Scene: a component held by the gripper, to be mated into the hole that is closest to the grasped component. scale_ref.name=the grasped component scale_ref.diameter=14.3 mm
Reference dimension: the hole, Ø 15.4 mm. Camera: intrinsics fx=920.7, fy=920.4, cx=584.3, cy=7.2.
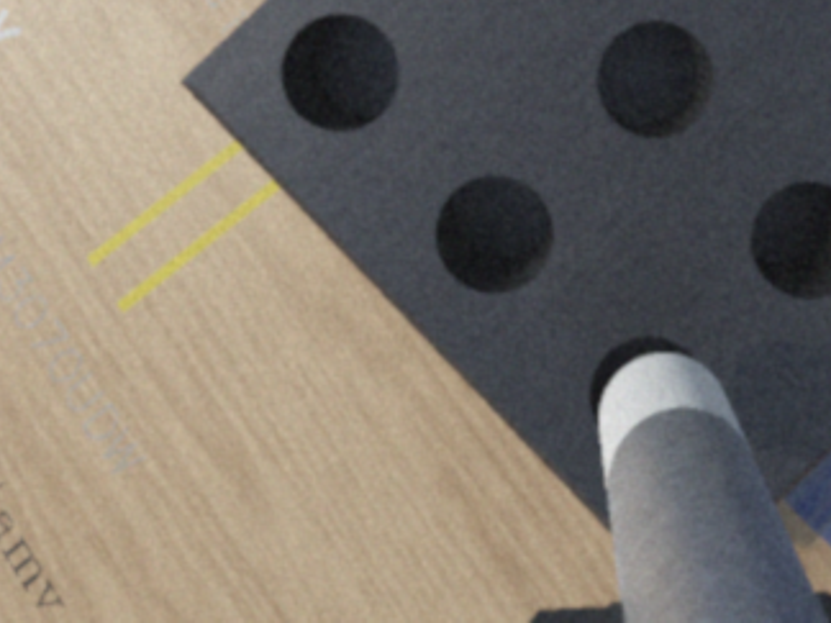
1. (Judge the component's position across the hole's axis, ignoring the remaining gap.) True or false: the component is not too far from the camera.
True
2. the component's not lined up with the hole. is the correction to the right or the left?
to the left
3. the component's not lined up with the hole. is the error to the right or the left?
to the right
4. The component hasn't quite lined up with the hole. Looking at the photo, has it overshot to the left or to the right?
It has overshot to the right.
